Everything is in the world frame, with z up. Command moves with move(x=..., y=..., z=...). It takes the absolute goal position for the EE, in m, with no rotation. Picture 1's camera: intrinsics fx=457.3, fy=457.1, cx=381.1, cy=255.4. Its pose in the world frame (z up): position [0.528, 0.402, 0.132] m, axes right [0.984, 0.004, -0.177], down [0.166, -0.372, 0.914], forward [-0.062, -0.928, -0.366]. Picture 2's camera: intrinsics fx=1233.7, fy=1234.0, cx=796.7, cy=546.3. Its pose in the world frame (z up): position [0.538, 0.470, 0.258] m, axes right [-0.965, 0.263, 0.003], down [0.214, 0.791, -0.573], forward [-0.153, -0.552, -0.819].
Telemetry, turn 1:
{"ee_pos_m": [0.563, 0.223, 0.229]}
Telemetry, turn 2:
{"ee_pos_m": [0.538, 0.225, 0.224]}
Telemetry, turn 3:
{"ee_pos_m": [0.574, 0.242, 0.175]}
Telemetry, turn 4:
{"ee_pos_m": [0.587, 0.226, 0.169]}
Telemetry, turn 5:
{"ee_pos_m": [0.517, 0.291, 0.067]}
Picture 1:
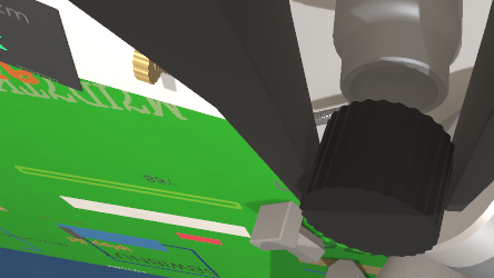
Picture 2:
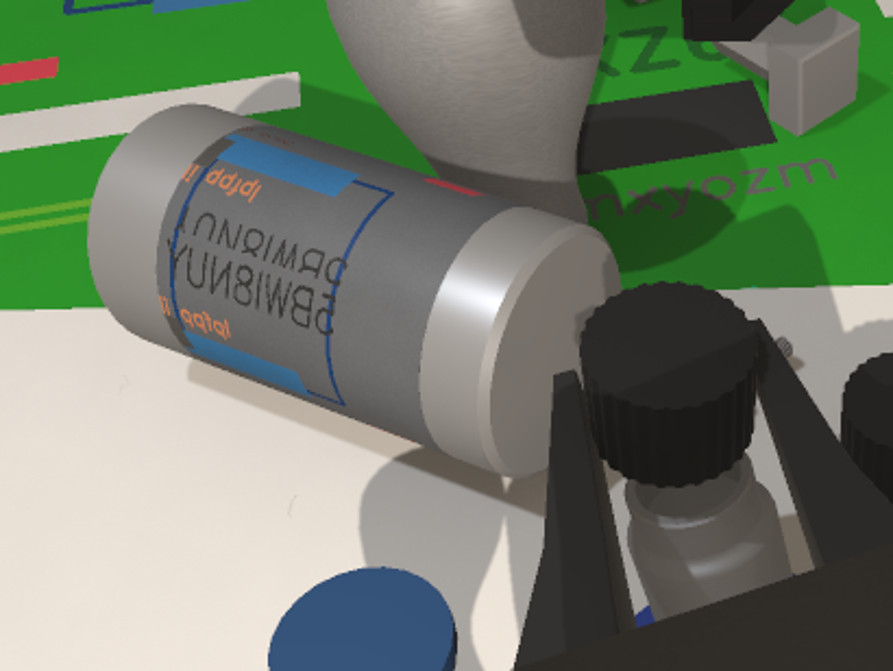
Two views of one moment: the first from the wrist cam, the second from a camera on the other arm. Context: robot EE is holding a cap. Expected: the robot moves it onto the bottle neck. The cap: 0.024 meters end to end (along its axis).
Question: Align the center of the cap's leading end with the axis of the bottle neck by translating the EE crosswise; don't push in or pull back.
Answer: move(x=0.517, y=0.293, z=0.067)
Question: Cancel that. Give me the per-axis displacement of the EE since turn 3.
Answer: [-0.057, 0.049, -0.108]
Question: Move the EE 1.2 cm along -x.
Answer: move(x=0.505, y=0.291, z=0.067)
